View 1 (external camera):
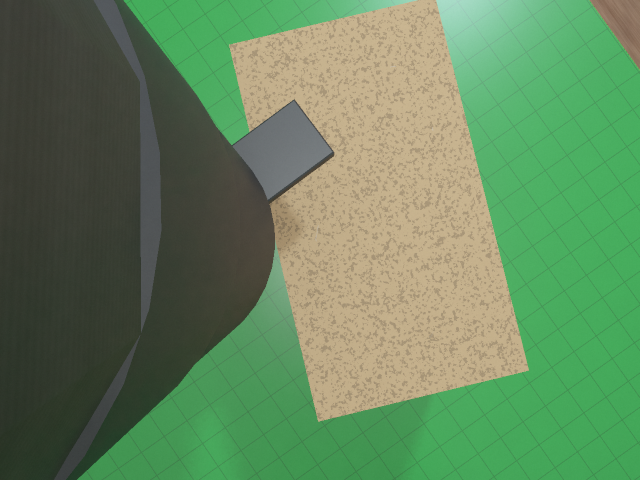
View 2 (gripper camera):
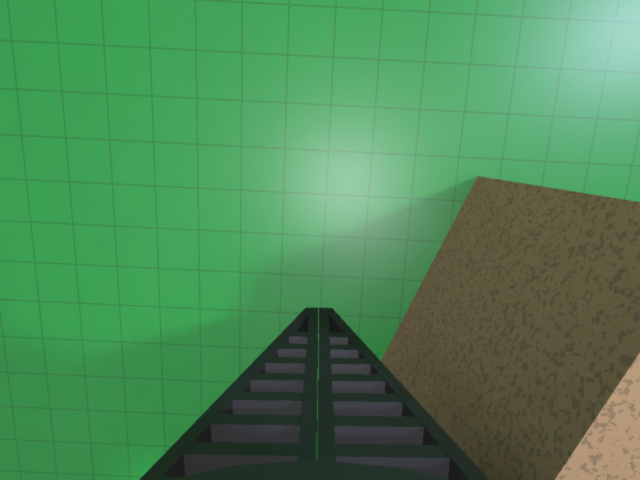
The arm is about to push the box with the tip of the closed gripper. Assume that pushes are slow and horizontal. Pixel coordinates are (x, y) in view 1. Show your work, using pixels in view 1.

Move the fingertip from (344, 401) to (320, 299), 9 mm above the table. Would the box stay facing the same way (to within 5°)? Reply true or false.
Center of mass: (365, 216)
Looking along the push, its line passes 30 mm left of the center of mass.
Pushing on the left turns it clockwise.
Answer: false
